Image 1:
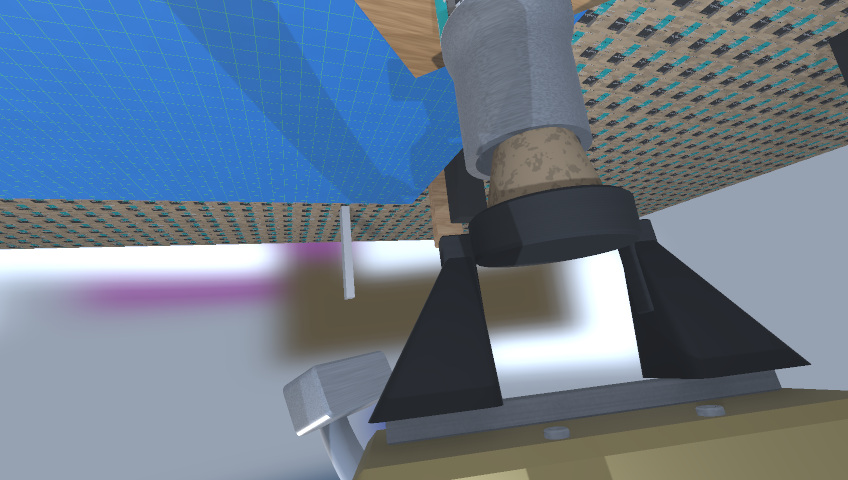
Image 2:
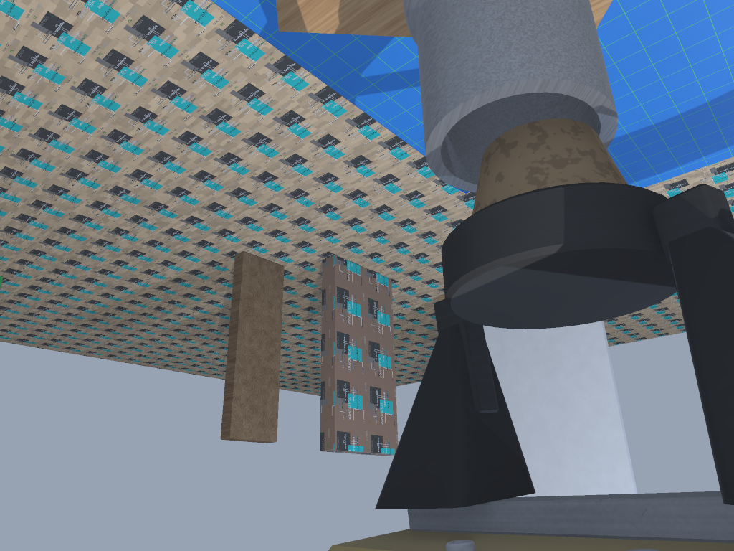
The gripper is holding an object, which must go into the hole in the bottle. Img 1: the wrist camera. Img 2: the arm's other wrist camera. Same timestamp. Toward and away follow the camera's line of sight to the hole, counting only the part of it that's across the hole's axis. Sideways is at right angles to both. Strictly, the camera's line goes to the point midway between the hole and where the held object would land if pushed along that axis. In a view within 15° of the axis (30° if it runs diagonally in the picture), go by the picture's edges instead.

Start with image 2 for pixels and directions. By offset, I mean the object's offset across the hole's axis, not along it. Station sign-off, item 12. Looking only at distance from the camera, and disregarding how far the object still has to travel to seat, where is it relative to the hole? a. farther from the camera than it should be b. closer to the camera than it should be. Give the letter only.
a
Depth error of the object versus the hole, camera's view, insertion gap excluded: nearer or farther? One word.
farther
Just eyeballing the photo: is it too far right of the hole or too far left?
It's too far right.
